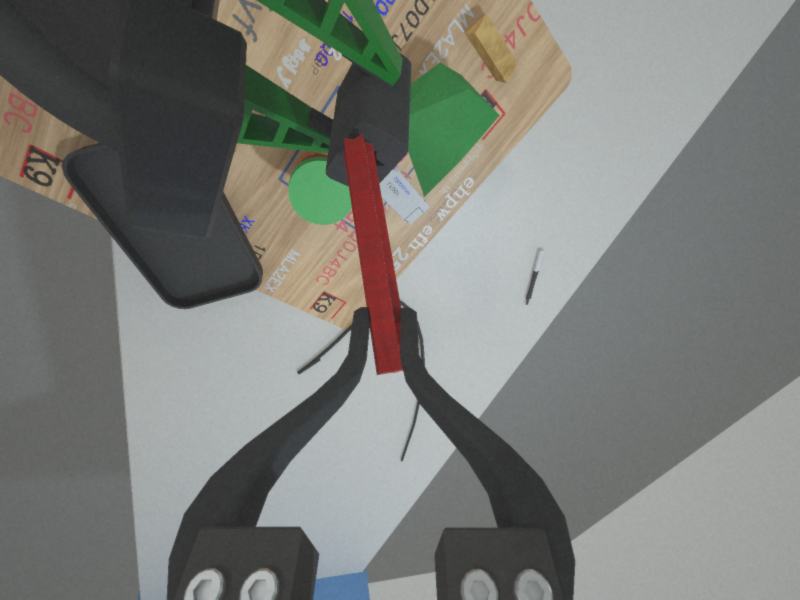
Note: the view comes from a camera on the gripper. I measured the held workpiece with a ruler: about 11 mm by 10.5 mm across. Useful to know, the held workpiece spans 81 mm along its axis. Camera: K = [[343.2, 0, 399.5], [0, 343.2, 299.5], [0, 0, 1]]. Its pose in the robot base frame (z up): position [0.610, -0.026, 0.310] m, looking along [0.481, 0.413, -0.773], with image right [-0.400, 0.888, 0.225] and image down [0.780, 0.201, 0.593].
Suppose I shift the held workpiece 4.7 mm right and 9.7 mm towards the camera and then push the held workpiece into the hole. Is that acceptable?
No. That move goes the wrong way. Tilt the held workpiece's back end 13 deg left and 4 deg towards the camera, pivoting on its tip. Twist it 6 deg clockwise, as seen from its back end. Shift the held workpiece 4.7 mm right and 9.7 mm away from the camera. Then guide it straight in.
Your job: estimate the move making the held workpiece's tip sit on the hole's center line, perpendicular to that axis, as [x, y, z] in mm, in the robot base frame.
[6.6, 7.4, -4.5]
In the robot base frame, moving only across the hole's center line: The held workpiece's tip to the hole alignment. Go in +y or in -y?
+y
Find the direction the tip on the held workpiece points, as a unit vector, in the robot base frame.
[-0.55, -0.23, -0.80]
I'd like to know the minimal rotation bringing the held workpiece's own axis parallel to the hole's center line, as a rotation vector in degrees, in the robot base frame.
[11, 0, -8]
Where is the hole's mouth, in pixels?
[367, 161]
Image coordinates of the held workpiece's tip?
[356, 145]
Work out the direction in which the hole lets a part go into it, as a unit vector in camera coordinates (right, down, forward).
[0.04, -0.93, 0.37]
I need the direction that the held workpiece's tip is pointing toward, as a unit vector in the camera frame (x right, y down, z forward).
[-0.17, -0.95, 0.26]
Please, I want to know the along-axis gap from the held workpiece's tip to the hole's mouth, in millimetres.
2.6 mm
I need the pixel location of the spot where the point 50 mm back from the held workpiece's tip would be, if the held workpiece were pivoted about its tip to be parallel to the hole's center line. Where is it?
[342, 270]
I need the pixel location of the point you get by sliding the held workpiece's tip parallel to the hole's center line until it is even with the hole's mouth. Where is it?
[357, 139]
